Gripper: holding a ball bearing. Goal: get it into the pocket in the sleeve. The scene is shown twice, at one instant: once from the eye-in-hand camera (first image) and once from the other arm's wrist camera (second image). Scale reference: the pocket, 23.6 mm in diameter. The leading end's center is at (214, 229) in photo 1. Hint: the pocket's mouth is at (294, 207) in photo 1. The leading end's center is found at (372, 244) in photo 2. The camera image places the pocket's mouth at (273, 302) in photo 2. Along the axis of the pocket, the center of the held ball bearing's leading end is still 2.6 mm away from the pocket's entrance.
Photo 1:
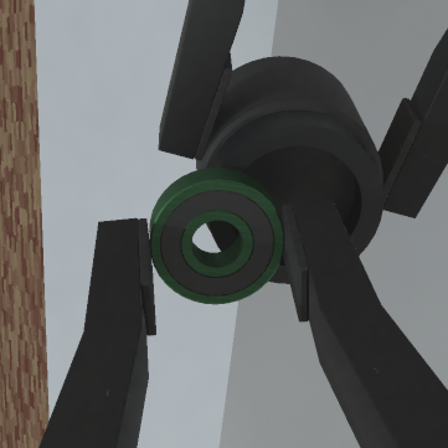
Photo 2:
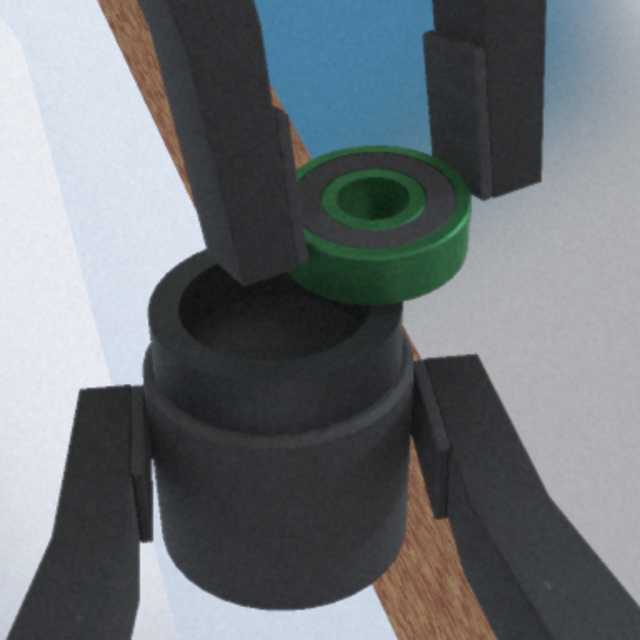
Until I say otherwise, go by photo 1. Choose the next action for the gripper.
Tilt the ball bearing's rear end 3° left and 4° away from the camera, pivoting on its leading end. Move the ball bearing 15 mm right. Then slide it straight in.
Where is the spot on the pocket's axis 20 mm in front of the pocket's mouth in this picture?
(308, 259)
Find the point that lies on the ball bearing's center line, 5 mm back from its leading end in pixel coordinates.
(216, 240)
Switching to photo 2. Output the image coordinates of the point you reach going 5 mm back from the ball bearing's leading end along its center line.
(372, 211)
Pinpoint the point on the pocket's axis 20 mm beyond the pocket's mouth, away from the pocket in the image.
(267, 156)
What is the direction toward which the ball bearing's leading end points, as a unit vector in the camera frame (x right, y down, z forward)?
[0.11, 0.70, 0.70]
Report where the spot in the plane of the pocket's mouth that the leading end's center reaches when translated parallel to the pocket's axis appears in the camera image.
(371, 261)
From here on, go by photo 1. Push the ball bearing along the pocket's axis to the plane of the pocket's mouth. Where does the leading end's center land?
(213, 223)
